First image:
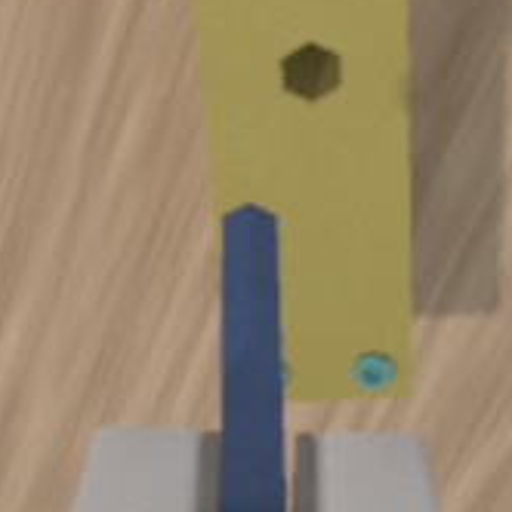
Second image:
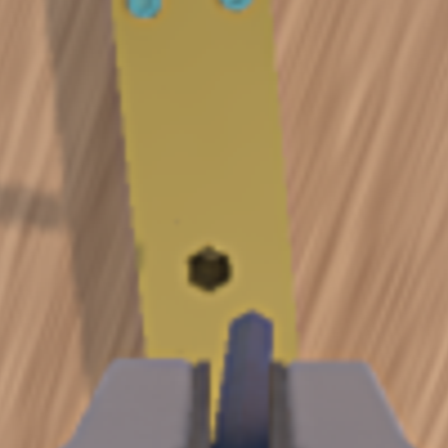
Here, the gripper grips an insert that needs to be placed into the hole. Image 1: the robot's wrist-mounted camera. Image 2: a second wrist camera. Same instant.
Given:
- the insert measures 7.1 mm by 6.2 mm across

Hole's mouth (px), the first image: (311, 74)
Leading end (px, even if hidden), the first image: (249, 226)
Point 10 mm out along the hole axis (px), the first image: (312, 112)
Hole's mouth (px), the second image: (208, 270)
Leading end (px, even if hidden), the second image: (251, 332)
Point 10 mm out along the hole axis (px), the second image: (207, 286)
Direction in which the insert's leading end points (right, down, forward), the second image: [0.02, -0.11, 0.99]
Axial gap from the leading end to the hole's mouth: 35.1 mm
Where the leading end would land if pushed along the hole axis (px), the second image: (250, 267)
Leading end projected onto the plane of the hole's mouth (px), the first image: (255, 76)

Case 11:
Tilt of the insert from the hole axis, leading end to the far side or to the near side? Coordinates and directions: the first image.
Near side

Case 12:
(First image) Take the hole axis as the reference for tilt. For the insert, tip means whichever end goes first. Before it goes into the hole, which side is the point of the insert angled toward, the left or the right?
It's angled toward the left.

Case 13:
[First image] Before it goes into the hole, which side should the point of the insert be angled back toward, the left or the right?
It should be angled back toward the right.

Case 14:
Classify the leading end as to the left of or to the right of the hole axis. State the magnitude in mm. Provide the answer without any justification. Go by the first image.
Left, 7.1 mm

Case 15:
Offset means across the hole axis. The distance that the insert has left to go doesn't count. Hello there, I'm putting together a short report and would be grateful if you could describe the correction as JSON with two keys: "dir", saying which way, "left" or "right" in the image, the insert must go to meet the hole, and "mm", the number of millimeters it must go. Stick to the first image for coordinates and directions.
{"dir": "right", "mm": 7.1}

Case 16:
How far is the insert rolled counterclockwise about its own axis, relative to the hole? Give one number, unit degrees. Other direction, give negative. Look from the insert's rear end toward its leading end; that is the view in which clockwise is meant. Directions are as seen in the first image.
-5.1

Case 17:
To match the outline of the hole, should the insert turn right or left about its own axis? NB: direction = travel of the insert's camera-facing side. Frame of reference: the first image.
Left

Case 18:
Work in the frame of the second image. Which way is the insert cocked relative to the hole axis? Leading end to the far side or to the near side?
Far side

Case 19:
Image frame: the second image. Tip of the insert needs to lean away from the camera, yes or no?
No
